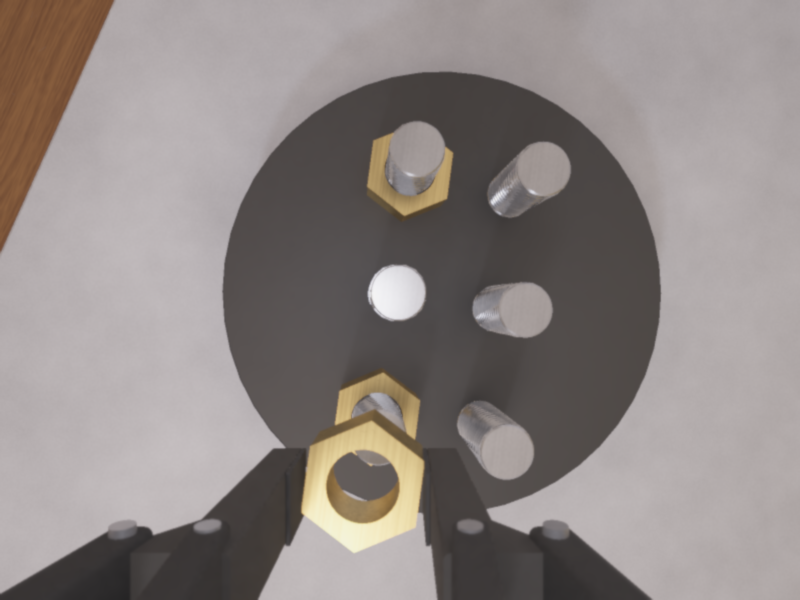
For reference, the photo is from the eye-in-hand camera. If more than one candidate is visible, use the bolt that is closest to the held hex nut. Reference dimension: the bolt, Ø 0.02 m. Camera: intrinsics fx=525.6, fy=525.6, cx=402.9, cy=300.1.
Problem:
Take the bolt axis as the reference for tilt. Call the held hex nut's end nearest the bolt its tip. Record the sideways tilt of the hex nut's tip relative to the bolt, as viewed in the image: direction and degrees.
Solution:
Right, 4°

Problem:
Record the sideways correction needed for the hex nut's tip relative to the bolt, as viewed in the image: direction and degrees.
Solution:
Left, 4°

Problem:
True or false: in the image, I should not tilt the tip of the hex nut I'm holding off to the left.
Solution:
False

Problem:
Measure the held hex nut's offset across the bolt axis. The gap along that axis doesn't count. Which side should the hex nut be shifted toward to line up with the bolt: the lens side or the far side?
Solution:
the lens side

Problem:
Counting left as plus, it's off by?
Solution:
4.6 mm

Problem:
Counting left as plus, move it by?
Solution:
-4.6 mm
